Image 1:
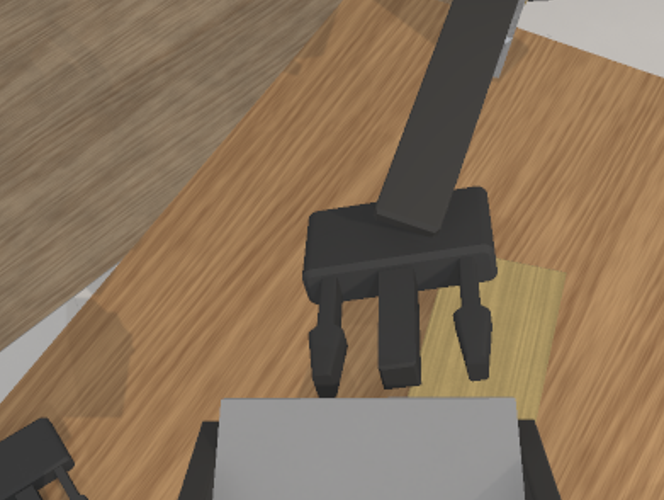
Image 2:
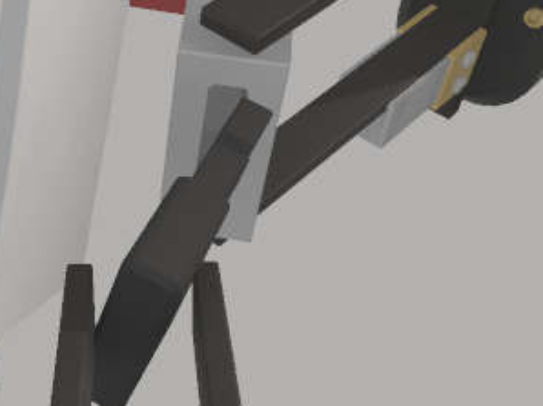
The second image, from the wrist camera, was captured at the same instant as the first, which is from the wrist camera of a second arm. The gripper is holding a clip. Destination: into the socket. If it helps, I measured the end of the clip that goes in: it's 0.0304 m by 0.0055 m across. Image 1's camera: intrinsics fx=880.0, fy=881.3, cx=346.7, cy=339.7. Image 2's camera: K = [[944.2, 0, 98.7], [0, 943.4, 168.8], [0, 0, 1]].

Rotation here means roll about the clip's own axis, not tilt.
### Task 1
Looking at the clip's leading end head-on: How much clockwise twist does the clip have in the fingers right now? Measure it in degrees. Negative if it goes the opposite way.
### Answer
-17

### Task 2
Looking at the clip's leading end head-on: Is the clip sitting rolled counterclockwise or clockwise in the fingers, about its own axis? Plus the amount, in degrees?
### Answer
17° counterclockwise
